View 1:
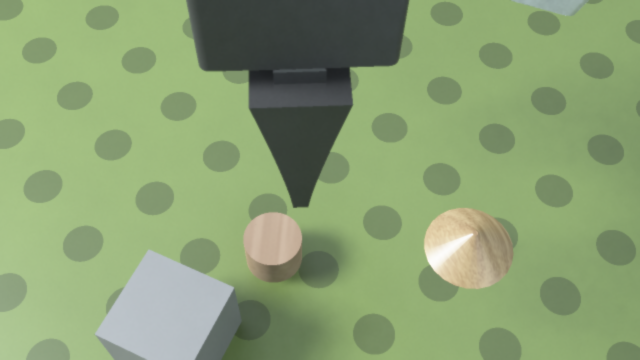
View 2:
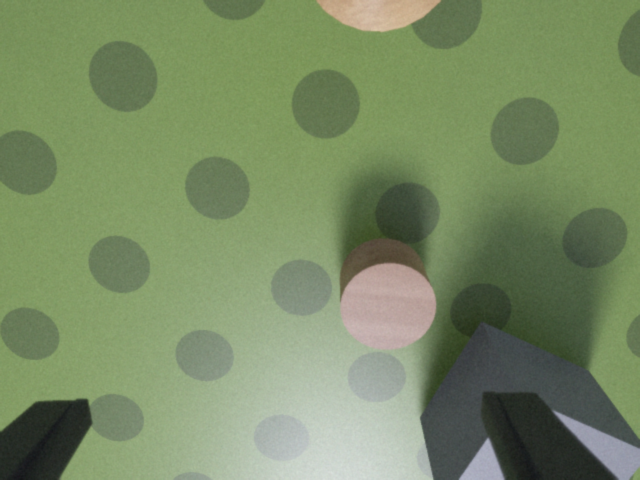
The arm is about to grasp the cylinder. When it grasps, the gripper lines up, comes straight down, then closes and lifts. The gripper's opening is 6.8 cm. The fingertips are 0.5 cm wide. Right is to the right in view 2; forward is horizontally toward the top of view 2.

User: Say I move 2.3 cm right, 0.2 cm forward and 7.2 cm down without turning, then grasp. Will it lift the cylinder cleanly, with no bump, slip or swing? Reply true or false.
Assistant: false

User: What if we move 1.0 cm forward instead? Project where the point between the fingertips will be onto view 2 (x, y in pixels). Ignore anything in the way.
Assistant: (283, 355)

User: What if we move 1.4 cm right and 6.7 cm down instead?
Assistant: (353, 263)

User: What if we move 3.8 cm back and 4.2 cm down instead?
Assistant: (299, 433)
